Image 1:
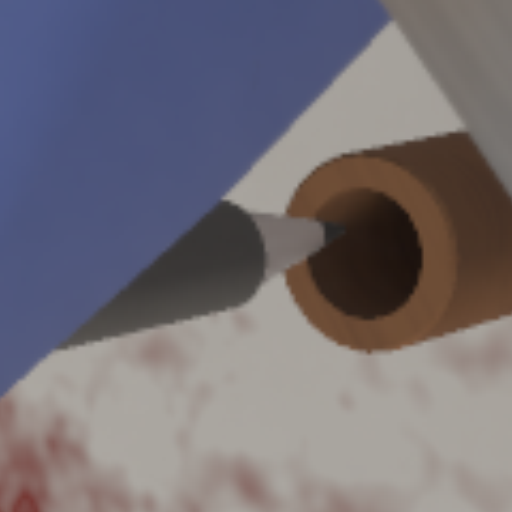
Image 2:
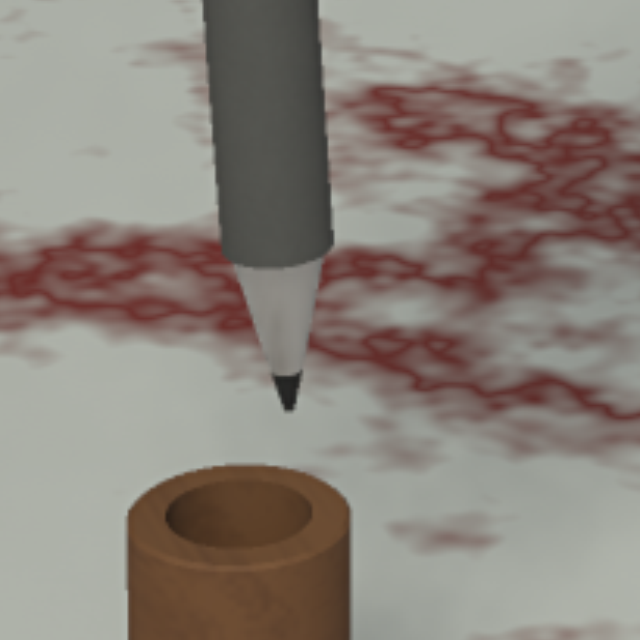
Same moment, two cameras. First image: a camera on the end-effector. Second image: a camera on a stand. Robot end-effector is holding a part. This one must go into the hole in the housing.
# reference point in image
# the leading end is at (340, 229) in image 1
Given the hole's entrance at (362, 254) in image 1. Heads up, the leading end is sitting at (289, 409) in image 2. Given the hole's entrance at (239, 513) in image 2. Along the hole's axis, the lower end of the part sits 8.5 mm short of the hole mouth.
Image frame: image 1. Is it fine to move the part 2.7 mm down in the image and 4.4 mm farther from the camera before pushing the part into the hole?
Not yet. Swing the part's rear end 3° closer to the camera, pivoting on its leading end. Then make that move, and slide it straight in.
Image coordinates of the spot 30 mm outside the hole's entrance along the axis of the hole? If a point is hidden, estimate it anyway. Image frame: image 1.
(151, 307)
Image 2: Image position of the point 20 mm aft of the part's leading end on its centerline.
(274, 196)
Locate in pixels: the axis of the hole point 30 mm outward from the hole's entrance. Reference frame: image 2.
(236, 194)
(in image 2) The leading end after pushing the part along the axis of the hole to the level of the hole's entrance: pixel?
(289, 496)
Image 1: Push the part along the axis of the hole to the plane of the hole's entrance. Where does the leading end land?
(396, 215)
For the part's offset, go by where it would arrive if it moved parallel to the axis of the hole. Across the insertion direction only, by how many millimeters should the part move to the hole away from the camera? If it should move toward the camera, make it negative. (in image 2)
-2.9 mm
